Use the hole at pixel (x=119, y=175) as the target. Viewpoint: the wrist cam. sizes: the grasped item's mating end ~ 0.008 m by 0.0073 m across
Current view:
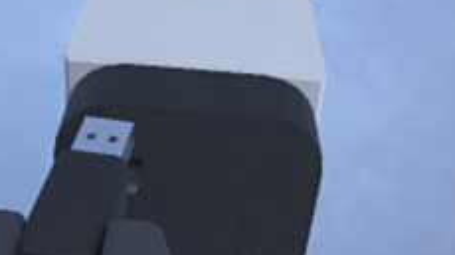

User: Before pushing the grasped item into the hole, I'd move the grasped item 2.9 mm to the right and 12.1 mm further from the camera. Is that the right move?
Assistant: No. Swing the grasped item's rear end 5° to the right, pivoting on its tip. Then make that move, and guide it straight in.
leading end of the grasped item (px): [109, 137]
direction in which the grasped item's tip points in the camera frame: [0.09, -0.54, 0.84]
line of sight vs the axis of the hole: 37°
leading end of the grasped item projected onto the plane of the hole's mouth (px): [114, 117]
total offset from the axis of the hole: 12.5 mm
